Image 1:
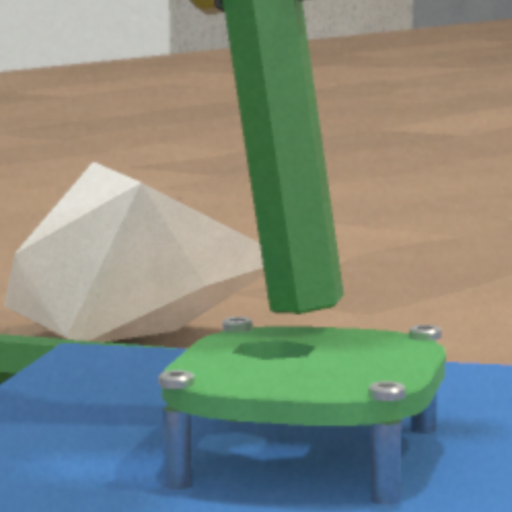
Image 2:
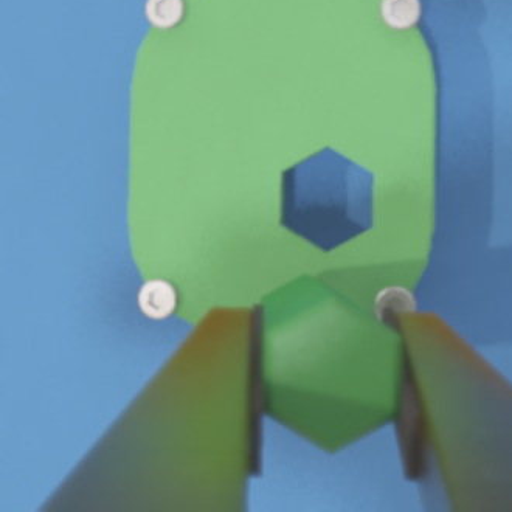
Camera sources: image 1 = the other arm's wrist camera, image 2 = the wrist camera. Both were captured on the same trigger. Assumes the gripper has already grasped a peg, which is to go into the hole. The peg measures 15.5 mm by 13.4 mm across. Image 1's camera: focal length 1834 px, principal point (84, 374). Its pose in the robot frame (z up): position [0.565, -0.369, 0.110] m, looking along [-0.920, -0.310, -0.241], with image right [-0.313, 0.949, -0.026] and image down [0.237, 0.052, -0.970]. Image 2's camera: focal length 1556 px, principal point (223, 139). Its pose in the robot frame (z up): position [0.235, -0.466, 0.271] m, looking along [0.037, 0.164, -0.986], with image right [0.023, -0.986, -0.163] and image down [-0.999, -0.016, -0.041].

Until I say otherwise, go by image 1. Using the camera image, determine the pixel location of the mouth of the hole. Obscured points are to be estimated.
(274, 349)
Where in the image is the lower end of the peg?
(307, 306)
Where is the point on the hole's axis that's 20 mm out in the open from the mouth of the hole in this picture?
(274, 244)
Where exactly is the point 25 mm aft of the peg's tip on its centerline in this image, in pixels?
(289, 181)
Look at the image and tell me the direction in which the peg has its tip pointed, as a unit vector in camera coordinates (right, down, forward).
[0.17, 0.96, 0.21]
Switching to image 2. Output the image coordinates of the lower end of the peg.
(304, 323)
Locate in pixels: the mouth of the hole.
(326, 199)
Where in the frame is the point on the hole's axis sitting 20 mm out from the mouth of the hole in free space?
(312, 199)
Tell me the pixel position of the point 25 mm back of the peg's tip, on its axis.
(310, 334)
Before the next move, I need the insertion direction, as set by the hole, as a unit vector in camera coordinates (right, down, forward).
[0.16, 0.04, 0.99]
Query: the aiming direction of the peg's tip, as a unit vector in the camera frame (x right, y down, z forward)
[0.02, 0.06, 1.00]
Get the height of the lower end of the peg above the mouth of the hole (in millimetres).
4.5 mm
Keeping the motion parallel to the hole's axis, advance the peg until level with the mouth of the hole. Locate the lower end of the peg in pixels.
(307, 321)
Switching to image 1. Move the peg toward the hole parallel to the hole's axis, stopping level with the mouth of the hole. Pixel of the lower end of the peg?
(307, 328)
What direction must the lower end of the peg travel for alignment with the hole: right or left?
left
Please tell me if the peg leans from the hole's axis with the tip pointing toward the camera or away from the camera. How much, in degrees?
toward, 1°
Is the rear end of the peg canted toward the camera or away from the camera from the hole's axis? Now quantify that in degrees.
away, 1°
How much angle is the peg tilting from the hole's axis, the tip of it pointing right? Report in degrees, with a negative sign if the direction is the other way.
8
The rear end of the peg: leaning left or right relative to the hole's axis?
left
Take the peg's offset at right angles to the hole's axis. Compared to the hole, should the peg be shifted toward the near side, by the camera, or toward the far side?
Toward the near side, 18.0 mm.
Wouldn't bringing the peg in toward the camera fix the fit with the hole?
Yes
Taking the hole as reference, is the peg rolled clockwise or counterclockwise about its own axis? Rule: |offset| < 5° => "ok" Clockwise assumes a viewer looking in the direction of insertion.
ok
